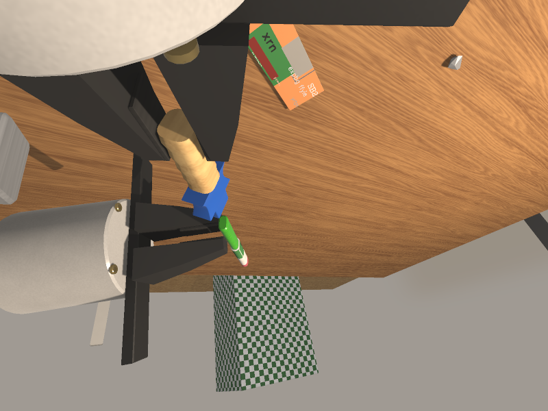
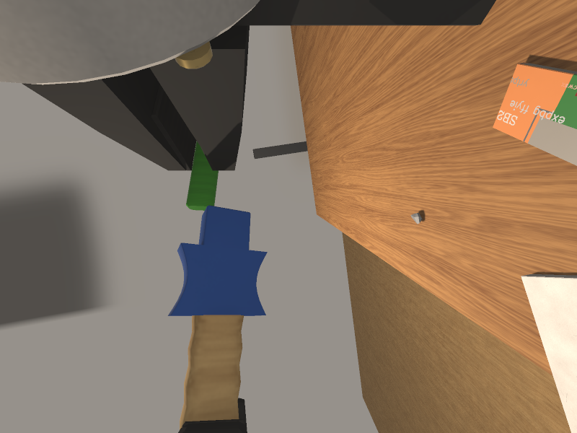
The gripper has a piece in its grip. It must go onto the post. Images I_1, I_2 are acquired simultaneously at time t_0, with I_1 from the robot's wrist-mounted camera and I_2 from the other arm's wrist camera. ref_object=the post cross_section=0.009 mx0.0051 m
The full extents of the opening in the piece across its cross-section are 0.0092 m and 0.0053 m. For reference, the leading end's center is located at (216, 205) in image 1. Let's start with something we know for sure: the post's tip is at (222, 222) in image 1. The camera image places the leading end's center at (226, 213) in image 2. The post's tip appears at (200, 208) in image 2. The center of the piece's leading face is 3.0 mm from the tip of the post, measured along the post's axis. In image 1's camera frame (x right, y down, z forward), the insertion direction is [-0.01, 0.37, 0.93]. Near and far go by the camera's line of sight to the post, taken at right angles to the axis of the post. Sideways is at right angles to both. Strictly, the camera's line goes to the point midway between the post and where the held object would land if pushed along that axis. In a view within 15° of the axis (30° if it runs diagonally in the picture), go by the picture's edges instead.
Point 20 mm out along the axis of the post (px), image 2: (191, 268)
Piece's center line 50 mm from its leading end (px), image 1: (191, 153)

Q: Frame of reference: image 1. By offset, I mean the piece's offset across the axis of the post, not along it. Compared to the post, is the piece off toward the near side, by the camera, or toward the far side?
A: Toward the far side, 10 mm.

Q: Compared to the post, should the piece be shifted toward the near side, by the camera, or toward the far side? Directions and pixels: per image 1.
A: Toward the near side, 10 mm.
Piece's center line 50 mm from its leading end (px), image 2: (210, 400)
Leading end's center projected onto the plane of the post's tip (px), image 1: (217, 207)

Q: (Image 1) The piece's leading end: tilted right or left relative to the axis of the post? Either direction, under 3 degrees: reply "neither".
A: neither

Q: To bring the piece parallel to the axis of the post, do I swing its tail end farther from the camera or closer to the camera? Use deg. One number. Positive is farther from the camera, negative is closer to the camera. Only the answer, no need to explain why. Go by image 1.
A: -0.3
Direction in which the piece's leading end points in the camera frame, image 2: [-0.01, -0.93, 0.36]
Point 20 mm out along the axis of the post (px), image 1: (215, 209)

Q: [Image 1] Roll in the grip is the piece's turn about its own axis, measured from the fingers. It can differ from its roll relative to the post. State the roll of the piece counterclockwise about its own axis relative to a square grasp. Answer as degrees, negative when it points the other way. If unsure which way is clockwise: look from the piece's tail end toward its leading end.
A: -17.8

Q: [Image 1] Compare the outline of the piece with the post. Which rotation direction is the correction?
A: Counterclockwise
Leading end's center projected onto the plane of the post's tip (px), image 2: (227, 205)

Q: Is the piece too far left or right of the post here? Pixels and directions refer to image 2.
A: right

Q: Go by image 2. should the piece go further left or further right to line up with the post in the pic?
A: further left
